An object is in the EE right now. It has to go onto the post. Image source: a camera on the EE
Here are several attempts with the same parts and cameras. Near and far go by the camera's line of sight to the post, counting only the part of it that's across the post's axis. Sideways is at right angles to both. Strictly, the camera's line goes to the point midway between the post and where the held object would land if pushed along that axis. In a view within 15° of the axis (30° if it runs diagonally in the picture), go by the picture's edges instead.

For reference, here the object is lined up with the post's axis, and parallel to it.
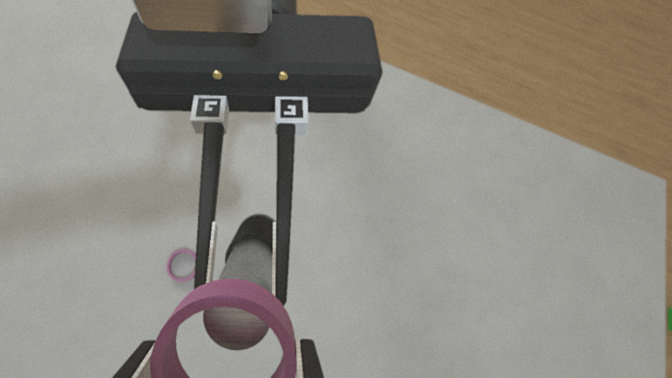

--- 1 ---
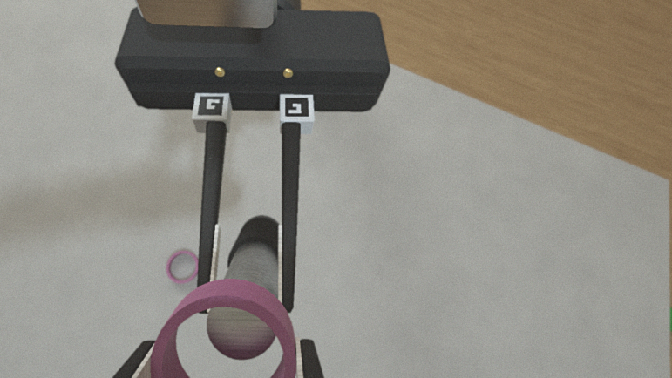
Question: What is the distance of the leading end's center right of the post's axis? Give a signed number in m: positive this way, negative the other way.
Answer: -0.0026
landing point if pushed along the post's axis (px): [234, 325]
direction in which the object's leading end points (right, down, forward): [-0.02, -0.03, 1.00]

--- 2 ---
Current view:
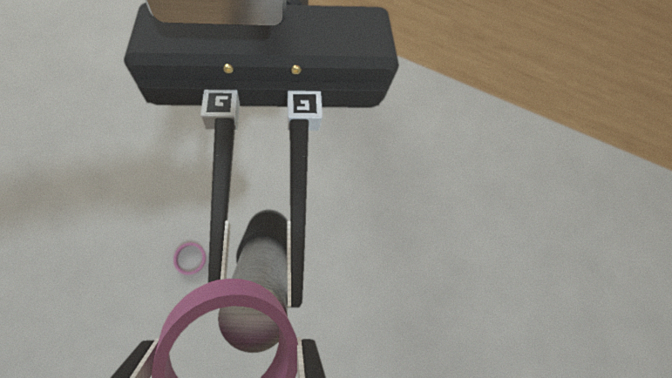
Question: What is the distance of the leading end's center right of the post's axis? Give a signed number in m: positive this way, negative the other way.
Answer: -0.0071
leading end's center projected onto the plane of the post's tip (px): [232, 320]
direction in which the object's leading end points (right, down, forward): [-0.24, -0.03, 0.97]

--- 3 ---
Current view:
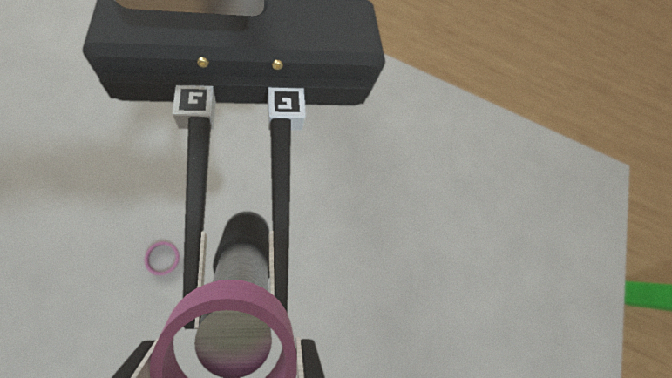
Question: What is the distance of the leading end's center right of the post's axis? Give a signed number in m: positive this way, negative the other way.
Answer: -0.0016
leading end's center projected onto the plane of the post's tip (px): [229, 337]
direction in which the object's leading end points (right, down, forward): [-0.09, -0.08, 0.99]

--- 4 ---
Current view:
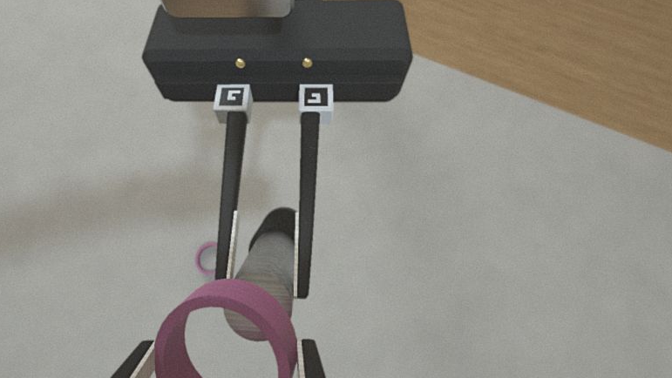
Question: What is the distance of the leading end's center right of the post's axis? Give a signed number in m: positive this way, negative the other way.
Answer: -0.0033
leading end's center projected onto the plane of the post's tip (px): [242, 320]
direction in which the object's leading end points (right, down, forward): [0.20, -0.04, 0.98]

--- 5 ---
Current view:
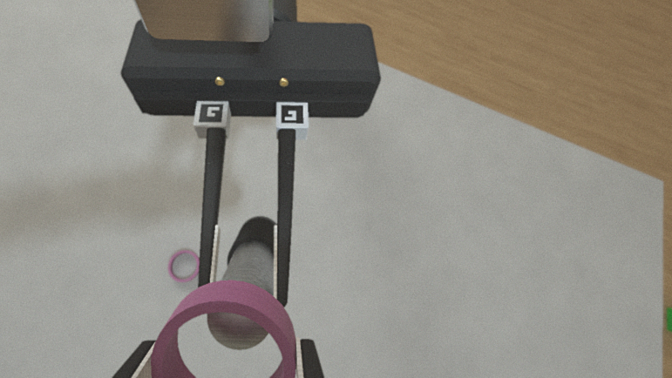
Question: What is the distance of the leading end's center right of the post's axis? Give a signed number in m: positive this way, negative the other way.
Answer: -0.0009
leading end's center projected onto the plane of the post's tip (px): [239, 310]
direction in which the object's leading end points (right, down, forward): [0.02, -0.10, 0.99]

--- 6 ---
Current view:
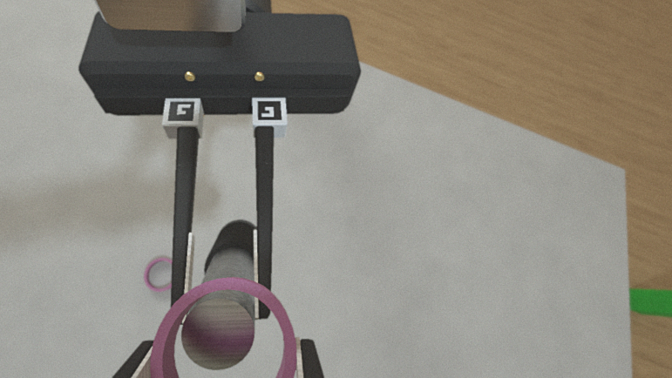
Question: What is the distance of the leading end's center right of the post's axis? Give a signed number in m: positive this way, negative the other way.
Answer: +0.0045
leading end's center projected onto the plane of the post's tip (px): [232, 330]
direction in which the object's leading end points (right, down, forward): [-0.05, 0.32, 0.95]

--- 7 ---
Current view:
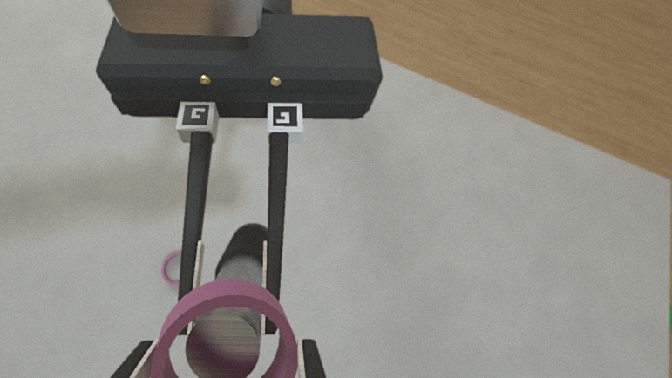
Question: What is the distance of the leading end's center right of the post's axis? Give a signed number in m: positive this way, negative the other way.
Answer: +0.0004
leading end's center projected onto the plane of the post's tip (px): [228, 332]
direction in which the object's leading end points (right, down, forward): [-0.22, -0.03, 0.98]
